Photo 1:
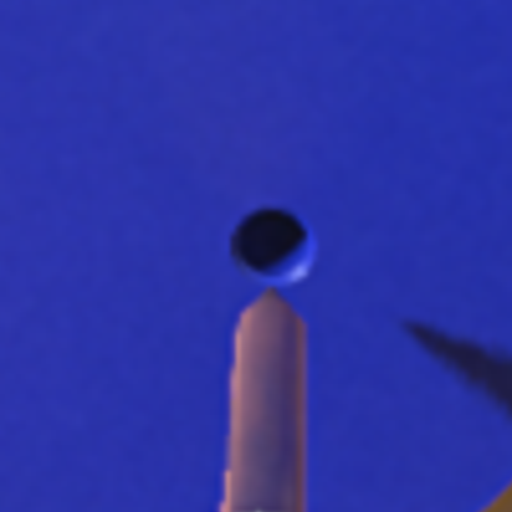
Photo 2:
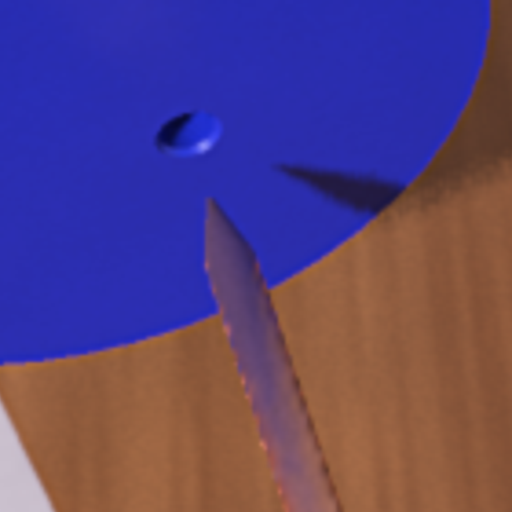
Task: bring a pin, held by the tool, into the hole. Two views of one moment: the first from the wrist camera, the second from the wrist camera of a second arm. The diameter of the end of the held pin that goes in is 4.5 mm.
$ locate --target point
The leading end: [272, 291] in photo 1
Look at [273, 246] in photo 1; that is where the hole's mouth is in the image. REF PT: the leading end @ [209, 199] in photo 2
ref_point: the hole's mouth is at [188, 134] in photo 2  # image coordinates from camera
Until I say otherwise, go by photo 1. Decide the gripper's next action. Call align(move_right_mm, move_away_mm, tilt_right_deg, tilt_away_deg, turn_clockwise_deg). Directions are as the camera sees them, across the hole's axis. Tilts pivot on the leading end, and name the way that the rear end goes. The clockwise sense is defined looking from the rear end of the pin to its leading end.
align(-0.1, -0.2, 0, 0, 0)
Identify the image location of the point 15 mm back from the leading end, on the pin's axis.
[268, 392]
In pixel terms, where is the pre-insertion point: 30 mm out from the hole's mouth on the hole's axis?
[266, 449]
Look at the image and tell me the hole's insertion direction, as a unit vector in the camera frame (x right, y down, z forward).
[0.00, -0.25, 0.97]
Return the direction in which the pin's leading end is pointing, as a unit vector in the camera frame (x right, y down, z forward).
[0.00, -0.25, 0.97]
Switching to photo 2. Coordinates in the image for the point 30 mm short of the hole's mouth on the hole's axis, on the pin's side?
[281, 410]
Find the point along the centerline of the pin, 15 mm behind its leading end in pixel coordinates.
[255, 336]
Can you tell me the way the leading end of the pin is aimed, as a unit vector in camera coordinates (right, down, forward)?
[-0.17, -0.71, 0.68]
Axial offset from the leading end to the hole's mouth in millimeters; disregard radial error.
7.2 mm
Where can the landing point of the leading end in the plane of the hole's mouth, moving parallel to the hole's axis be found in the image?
[188, 136]
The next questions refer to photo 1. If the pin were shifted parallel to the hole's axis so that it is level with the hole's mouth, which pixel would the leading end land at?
[274, 249]
